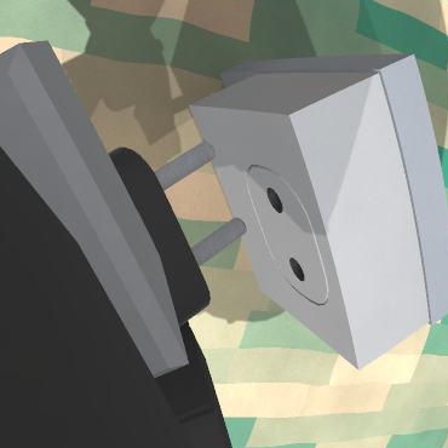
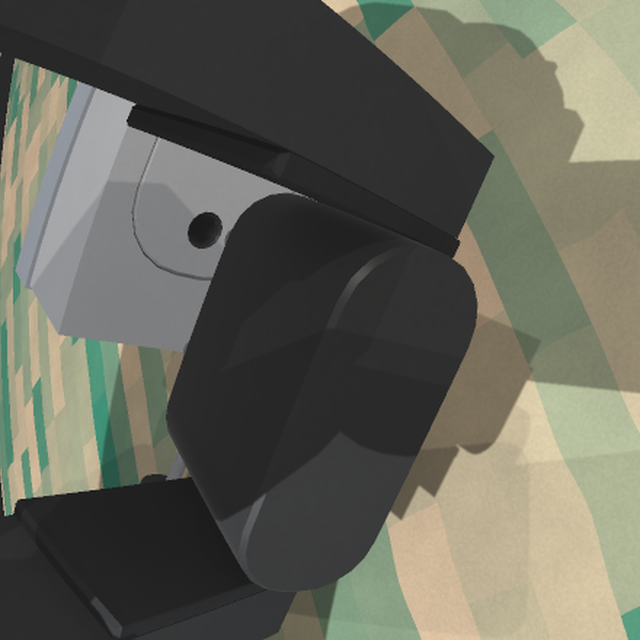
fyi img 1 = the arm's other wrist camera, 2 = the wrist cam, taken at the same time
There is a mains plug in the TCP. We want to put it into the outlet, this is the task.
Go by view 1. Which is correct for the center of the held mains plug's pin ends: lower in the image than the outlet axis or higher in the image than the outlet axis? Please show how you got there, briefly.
Tip at x=226, y=187, outlet at x=286, y=236
Gap along the axis ≈ 10.0 mm
Pushed straight in, it lands at x=263, y=168
Its miss has a component of 70.2 px toward the top of the picture
Scale that way ≈ 4.39 px/mm
Offset = 70.2 / 4.39 = 16.0 mm
Final answer: higher

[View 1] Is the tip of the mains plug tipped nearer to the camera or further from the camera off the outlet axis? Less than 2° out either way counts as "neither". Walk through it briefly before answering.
Tip at x=226, y=187
10 mm back along its center line: x=191, y=211
If it were straight, that would be at x=186, y=208
The difference has a component of 1.8 px nearer to the camera
At about 1.08 px/mm, that's 1.8 / 1.08 = 1.7 mm
Its back end leans asin(1.7 / 10) = 10° that way, so its tip points further from the camera
Final answer: further

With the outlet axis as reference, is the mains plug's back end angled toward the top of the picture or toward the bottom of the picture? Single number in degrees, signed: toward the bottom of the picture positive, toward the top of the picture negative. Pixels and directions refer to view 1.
6

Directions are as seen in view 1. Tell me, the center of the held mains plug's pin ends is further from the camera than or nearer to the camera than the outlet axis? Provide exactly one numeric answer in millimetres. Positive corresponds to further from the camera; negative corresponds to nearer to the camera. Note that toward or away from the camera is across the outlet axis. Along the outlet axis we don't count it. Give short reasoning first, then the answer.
View 1: tip at x=226, y=187, outlet at x=286, y=236
View 2: tip at x=215, y=295, outlet at x=226, y=178
Let g be the gap along the axis, d the offset away from view 1's camera, and s the offset downward in view 1
s ≈ -16.0 mm
In view 1 it looks 6.4 mm out along the axis: 0.93 g + 0.36 d + 0.02 s = 6.4
In view 2 it looks 6.5 mm out along the axis: 0.51 g + 0.75 d - 0.42 s = 6.5
Solving: g = 10.0 mm, d = -7.1 mm
Final answer: -7.1

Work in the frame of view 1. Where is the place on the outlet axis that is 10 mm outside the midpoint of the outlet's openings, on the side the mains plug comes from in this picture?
x=251, y=255

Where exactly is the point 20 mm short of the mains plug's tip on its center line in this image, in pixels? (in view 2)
x=259, y=340

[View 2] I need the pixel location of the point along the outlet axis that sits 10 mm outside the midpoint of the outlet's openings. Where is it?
x=256, y=192

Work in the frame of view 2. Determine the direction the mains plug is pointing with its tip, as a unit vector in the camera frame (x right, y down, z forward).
[-0.51, -0.42, 0.75]

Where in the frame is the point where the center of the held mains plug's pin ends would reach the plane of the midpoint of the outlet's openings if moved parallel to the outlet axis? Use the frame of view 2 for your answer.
x=189, y=274
